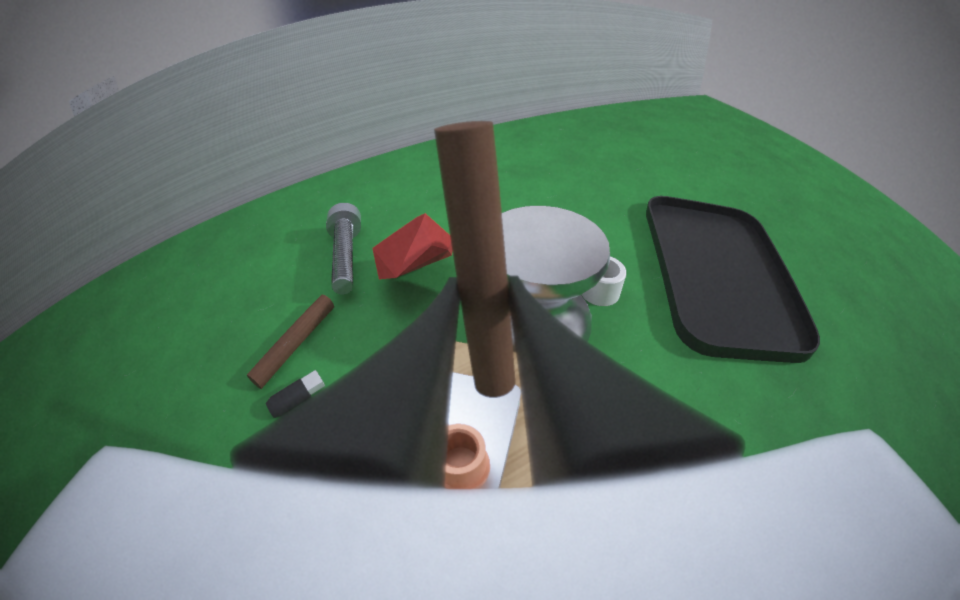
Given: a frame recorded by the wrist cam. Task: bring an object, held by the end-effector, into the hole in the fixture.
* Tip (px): x=494, y=382
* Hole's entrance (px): x=457, y=447
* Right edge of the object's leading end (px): x=515, y=380
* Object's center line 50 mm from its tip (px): x=481, y=272
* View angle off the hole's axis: 24°
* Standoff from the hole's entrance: 46 mm
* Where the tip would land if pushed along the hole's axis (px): x=494, y=432
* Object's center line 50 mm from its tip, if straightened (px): x=495, y=292
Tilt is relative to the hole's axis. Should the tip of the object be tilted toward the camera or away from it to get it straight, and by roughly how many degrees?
Away from the camera, 13°
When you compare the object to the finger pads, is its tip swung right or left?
Right
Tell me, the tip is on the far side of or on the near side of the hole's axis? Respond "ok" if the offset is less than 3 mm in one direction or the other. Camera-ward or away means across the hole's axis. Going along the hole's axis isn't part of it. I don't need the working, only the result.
Far side
